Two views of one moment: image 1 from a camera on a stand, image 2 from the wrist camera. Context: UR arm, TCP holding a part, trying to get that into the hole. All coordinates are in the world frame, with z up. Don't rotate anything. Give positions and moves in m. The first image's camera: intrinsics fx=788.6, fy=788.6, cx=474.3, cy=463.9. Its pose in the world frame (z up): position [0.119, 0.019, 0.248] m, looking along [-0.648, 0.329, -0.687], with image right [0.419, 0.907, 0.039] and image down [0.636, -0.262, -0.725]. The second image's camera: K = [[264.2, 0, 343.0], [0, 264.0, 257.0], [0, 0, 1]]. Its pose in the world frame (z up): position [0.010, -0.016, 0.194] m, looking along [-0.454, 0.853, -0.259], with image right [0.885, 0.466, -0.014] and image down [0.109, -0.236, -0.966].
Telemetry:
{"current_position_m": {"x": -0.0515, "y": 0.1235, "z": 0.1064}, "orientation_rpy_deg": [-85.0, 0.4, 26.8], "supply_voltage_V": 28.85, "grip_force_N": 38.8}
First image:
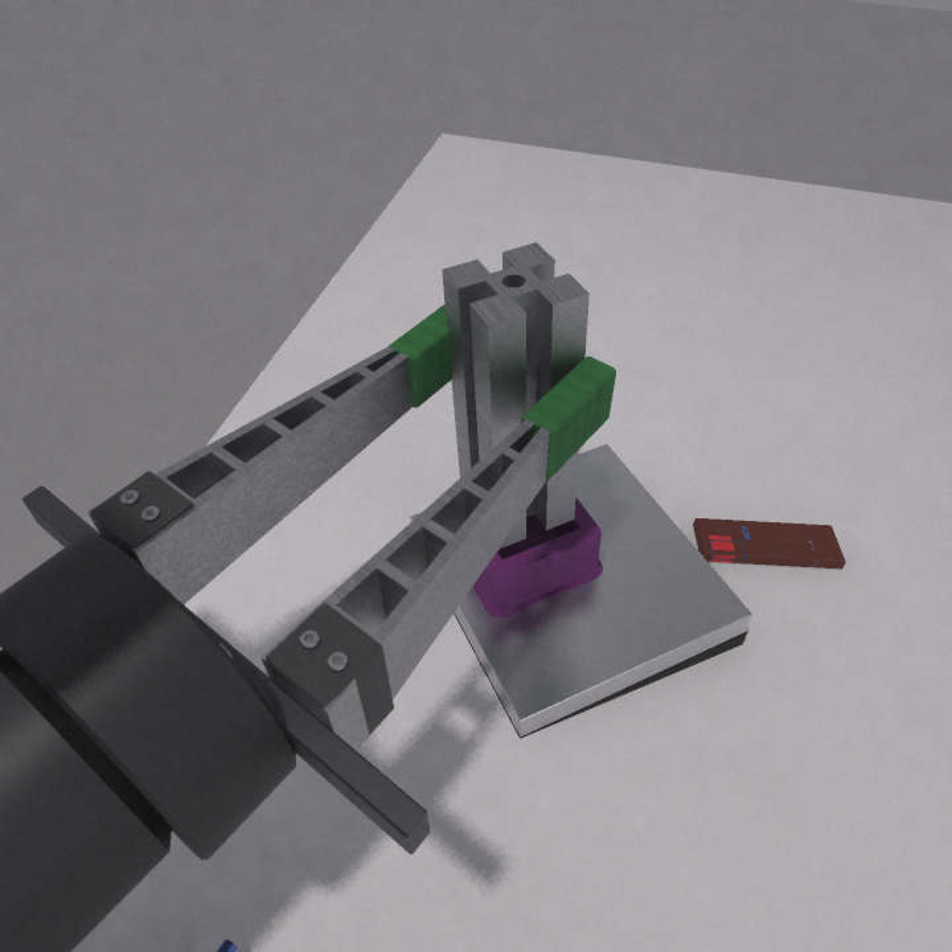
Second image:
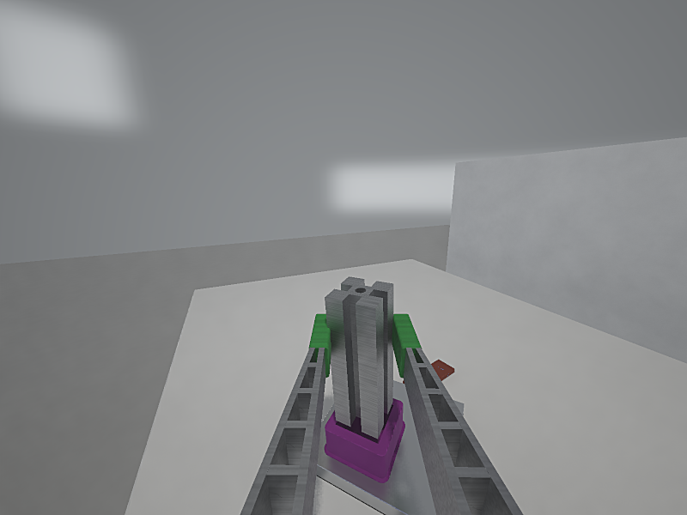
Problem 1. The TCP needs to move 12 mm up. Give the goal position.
{"x": -0.0515, "y": 0.1235, "z": 0.1184}
